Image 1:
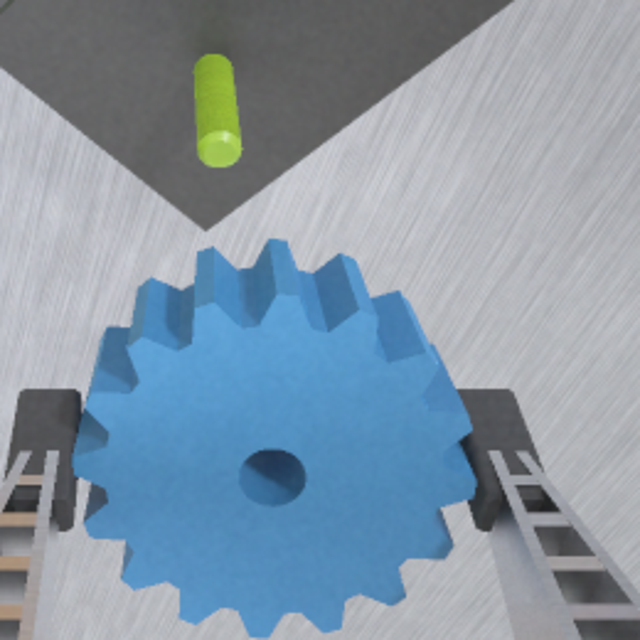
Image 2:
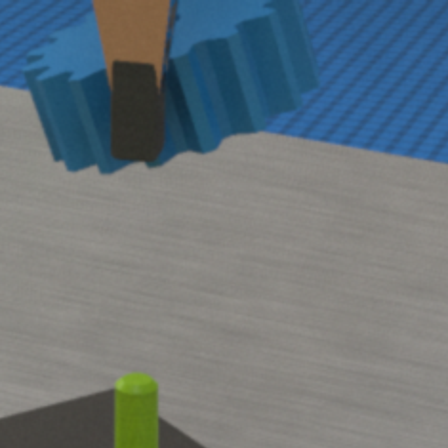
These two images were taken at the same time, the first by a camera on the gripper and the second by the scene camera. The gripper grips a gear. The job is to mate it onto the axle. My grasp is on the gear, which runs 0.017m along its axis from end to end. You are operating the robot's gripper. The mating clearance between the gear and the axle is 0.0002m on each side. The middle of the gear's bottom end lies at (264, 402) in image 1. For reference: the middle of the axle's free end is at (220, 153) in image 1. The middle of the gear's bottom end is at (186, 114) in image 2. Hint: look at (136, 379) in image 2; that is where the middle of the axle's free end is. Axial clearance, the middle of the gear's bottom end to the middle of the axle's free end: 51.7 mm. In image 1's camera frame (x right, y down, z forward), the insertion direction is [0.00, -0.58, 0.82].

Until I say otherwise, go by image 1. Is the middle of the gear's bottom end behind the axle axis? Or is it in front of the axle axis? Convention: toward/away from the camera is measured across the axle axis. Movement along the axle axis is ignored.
Behind

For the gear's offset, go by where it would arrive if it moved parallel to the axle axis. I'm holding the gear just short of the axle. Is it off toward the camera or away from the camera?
It's off away from the camera.

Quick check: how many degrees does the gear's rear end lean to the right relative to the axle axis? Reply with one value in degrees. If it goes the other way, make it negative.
-0.5

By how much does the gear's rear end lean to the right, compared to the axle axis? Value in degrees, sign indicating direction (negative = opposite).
-0.5

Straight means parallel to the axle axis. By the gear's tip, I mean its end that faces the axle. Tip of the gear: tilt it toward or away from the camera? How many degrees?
Toward, 17.8°

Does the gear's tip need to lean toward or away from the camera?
It needs to lean toward the camera.
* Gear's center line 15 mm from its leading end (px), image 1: (271, 466)
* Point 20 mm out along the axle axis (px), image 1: (225, 220)
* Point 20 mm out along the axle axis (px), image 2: (136, 282)
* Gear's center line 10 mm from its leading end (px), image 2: (170, 63)
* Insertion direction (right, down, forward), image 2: [-0.04, 0.87, 0.49]
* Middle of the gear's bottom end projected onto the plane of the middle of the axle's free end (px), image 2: (183, 374)
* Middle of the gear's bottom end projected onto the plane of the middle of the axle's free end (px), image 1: (241, 189)
